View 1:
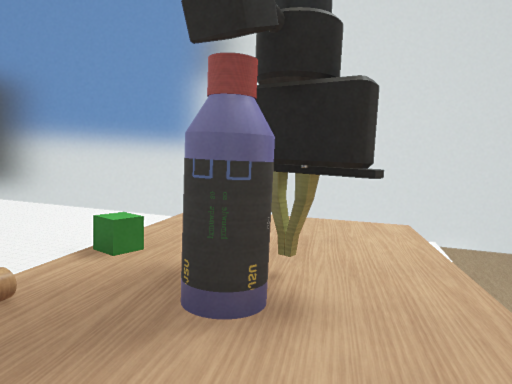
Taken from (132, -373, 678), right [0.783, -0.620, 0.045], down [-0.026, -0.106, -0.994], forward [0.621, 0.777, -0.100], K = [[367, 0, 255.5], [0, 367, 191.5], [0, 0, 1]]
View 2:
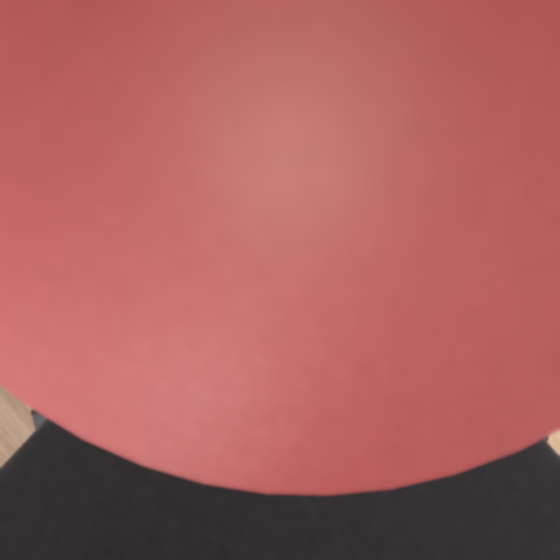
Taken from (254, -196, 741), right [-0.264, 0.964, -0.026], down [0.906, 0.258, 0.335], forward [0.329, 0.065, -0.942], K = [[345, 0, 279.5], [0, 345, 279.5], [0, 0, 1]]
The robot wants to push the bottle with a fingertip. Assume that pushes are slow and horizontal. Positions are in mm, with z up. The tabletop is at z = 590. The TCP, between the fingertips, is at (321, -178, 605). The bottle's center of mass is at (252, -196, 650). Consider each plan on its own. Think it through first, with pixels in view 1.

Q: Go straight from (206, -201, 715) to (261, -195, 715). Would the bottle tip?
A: Center of mass: (227, 202)
Path: (159, 73) to (242, 91)
The push is 125 mm up, and the edge of the base is 26 mm past the center of mass.
Tipping takes table friction over about 0.2, and most tables have more.
Answer: Yes.

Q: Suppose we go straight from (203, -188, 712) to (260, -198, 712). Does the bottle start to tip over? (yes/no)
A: Center of mass: (227, 202)
Path: (141, 82) to (244, 96)
The push is 122 mm up, and the edge of the base is 26 mm past the center of mass.
Tipping takes table friction over about 0.2, and most tables have more.
Answer: yes
